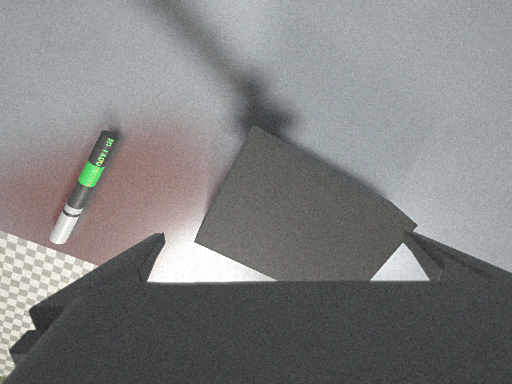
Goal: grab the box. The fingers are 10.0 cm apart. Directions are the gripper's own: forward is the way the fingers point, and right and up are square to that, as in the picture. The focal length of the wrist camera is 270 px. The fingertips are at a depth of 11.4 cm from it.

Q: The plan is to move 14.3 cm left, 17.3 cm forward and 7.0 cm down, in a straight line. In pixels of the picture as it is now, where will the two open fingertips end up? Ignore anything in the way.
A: (96, 212) and (185, 211)

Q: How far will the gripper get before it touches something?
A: About 15.8 cm
